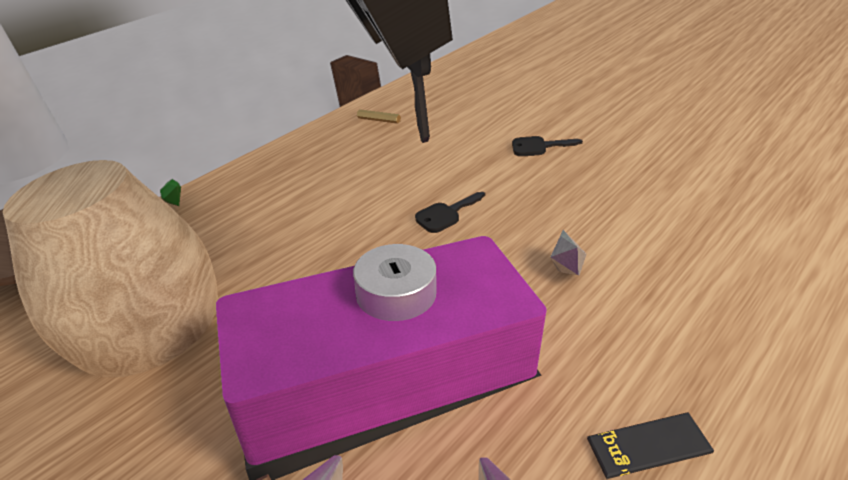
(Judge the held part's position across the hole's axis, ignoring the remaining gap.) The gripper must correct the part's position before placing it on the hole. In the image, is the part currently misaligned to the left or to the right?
To the right
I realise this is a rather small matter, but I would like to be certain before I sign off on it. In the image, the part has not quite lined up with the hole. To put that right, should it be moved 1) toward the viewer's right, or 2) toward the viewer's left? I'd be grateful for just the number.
2
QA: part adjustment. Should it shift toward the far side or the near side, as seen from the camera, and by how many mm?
Near side, 9 mm
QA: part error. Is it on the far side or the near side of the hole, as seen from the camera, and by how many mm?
Far side, 9 mm
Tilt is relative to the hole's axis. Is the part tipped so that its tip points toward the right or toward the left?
Its tip points toward the right.
